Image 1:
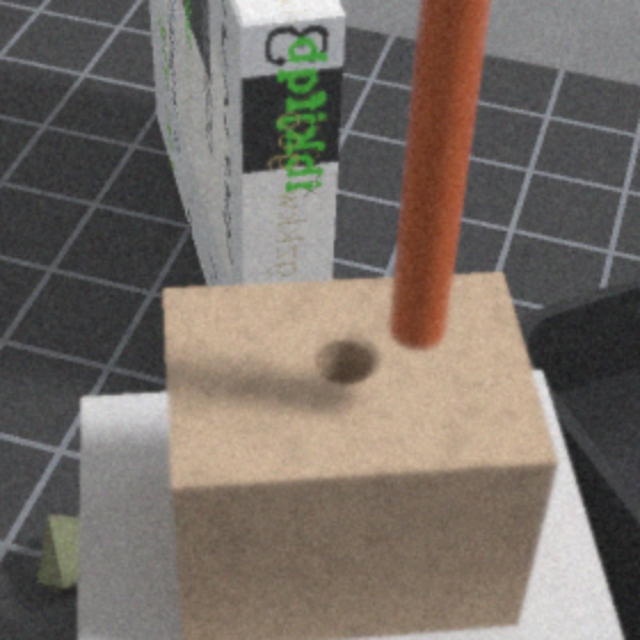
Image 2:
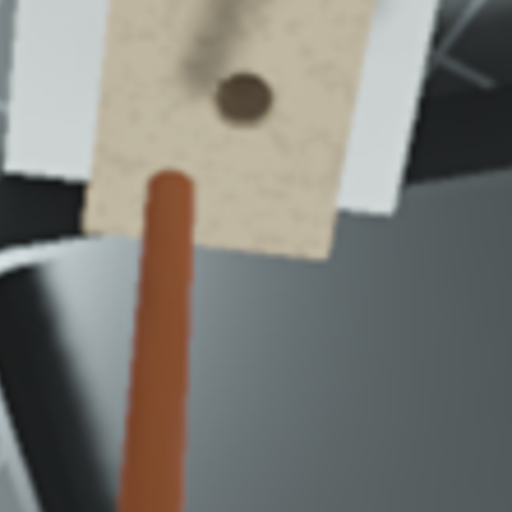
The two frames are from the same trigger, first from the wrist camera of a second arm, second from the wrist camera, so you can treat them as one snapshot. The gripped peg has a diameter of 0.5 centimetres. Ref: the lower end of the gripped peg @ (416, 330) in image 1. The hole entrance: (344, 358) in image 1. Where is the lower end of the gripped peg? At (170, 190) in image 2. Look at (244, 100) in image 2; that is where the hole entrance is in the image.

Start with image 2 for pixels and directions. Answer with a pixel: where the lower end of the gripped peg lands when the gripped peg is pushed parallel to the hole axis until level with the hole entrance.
(174, 137)
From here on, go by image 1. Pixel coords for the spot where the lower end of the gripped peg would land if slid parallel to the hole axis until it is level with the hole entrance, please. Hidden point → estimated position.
(408, 404)
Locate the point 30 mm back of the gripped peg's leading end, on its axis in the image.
(450, 39)
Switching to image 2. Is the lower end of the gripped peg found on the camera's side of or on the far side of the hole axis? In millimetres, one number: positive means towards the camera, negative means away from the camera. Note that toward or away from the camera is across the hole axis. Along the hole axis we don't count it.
-4.6
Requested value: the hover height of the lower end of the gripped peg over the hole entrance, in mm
9.9 mm
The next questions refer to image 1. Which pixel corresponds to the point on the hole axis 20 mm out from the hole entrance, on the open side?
(354, 197)
